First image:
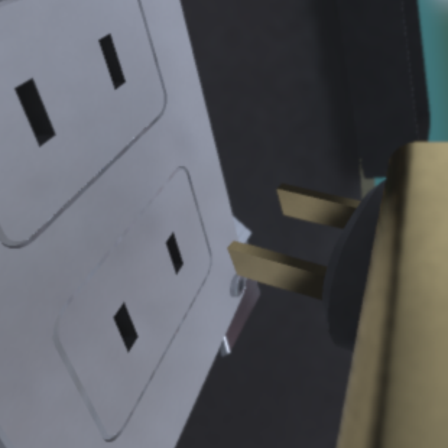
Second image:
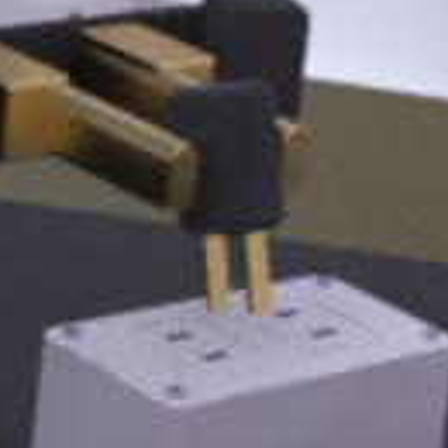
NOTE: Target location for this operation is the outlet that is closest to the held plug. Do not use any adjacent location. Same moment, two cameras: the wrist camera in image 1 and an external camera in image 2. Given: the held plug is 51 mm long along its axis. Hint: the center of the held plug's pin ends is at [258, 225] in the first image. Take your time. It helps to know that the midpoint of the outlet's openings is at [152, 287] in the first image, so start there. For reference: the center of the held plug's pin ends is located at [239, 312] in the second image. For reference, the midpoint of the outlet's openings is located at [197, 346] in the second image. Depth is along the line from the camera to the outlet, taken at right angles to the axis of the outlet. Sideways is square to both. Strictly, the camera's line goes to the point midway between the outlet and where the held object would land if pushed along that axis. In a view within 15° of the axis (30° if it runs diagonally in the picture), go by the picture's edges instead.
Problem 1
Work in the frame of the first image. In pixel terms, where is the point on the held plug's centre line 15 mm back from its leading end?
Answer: [338, 247]
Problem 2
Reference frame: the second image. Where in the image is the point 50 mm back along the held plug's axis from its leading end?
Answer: [219, 89]
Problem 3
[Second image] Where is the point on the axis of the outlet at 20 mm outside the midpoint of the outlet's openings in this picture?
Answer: [206, 263]
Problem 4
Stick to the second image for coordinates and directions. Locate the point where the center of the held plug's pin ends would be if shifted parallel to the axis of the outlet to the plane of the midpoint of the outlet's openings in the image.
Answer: [233, 362]
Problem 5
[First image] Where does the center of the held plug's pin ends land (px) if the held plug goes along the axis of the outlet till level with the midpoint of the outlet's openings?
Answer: [186, 225]
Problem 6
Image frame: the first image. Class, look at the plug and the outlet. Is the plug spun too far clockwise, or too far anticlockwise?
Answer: anticlockwise
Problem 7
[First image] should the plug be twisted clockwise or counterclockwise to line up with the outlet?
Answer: clockwise
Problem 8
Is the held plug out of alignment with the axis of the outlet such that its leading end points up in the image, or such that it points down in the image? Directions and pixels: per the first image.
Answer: up
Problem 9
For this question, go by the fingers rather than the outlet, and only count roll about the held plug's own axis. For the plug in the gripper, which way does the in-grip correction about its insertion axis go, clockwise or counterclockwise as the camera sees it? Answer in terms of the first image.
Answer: clockwise
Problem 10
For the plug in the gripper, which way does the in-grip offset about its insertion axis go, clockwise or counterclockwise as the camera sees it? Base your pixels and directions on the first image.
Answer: counterclockwise
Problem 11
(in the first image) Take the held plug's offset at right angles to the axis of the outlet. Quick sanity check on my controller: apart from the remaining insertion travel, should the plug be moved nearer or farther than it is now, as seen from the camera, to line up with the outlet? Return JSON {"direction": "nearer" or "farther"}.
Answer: {"direction": "nearer"}
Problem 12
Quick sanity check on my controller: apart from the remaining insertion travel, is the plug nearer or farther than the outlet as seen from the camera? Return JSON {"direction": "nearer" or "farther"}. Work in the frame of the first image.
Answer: {"direction": "farther"}
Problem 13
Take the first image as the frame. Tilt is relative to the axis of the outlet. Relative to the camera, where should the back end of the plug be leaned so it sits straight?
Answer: Away from the camera
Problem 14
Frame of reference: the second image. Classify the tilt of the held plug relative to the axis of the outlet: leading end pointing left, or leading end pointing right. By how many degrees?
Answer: right, 12 degrees
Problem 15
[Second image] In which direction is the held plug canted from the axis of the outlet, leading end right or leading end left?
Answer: right
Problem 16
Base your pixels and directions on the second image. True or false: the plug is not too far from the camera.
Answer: True
